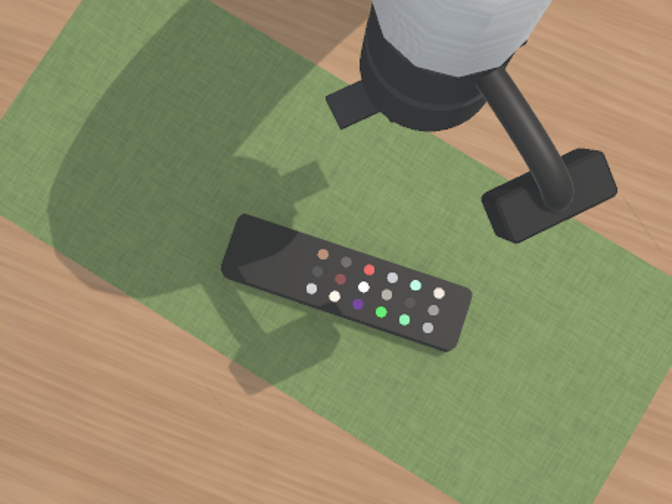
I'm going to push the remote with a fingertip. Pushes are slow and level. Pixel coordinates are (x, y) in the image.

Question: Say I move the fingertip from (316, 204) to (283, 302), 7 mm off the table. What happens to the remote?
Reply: It slides, and turns counterclockwise by about 35° (seen from above).

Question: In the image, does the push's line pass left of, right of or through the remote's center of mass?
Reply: Left of it
